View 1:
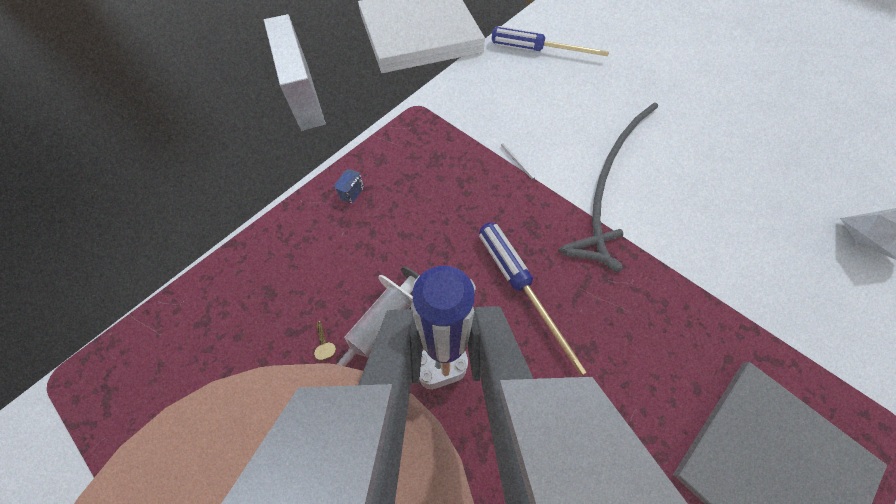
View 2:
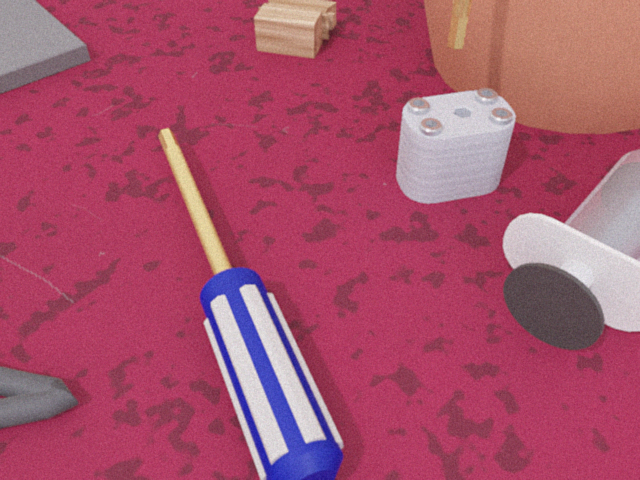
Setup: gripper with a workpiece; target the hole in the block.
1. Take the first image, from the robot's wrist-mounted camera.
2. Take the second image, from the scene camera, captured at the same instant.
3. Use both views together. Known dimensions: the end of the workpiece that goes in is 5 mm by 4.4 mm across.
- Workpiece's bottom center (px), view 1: (445, 372)
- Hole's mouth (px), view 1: (438, 364)
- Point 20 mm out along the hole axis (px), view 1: (438, 358)
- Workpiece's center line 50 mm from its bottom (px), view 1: (445, 353)
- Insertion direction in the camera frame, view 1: [0.00, 0.46, 0.89]
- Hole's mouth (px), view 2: (463, 111)
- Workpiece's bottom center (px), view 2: (455, 45)
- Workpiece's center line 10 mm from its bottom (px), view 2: (460, 13)
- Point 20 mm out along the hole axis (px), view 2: (474, 51)
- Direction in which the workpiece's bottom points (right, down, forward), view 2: [0.00, 0.70, 0.72]
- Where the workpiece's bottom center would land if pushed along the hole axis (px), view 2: (447, 97)
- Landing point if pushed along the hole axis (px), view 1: (446, 376)
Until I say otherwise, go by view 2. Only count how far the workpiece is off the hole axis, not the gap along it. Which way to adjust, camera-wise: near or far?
Near.
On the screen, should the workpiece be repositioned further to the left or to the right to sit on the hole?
It should be repositioned further to the right.
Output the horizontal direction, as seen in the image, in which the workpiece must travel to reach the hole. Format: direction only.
right
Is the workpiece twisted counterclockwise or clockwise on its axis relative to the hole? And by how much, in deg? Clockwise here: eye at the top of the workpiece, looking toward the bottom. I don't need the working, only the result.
Clockwise, 0.4°
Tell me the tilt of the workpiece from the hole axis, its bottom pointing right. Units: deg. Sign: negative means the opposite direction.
0.0
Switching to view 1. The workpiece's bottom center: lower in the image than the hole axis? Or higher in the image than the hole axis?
Lower
